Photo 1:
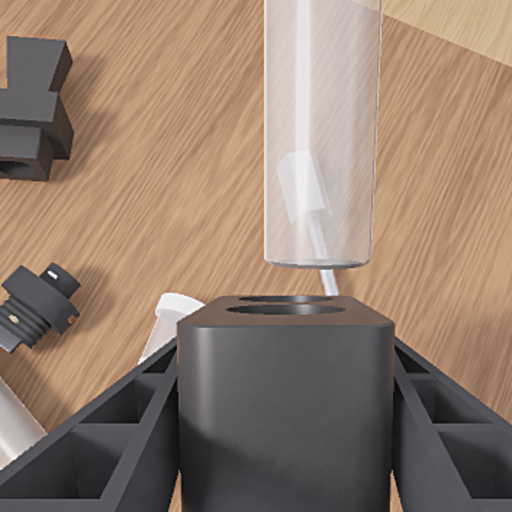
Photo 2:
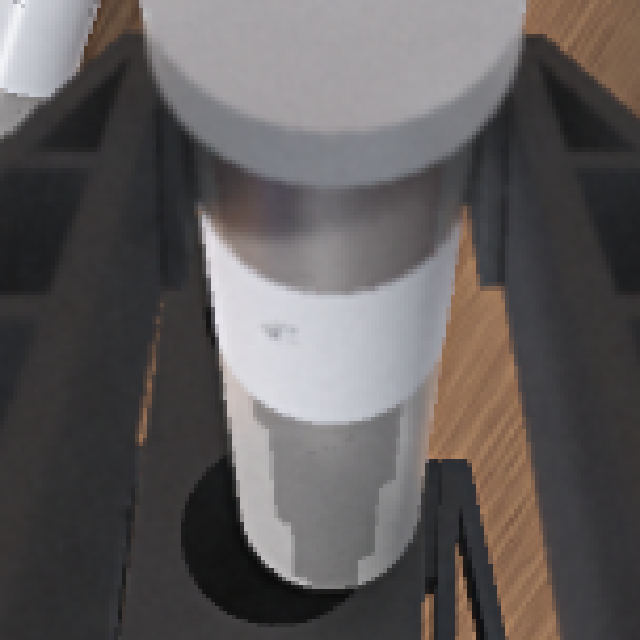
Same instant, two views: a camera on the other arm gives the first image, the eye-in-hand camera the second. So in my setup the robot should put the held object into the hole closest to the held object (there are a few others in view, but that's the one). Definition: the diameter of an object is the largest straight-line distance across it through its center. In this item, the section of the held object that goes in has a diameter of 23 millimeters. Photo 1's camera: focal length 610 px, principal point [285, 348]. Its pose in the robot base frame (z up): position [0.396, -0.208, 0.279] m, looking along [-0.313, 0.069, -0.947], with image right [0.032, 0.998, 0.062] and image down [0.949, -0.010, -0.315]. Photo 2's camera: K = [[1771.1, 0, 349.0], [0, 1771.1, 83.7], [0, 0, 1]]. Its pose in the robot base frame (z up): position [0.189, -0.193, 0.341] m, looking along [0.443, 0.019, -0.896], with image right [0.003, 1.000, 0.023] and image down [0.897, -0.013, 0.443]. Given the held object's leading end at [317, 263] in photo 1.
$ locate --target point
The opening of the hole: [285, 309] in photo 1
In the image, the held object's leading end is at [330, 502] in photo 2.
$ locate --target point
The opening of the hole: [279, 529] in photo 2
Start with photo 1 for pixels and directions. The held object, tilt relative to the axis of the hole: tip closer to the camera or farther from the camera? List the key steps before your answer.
If it were straight, the held object would be seen about 89° from end-on
It's seen about 84° from end-on
Its rear end leans 89 - 84 = 5° closer to the camera, so its tip points farther from the camera
Answer: farther
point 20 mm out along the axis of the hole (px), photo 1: [285, 215]
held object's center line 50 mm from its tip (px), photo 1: [323, 6]
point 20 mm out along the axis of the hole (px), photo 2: [275, 465]
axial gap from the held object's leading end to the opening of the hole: 9.8 mm
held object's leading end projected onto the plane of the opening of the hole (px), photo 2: [330, 532]
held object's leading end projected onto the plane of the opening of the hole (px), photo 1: [317, 309]
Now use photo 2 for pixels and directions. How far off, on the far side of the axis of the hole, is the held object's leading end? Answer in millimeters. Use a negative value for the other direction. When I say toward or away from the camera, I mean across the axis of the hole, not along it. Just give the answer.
-0.8
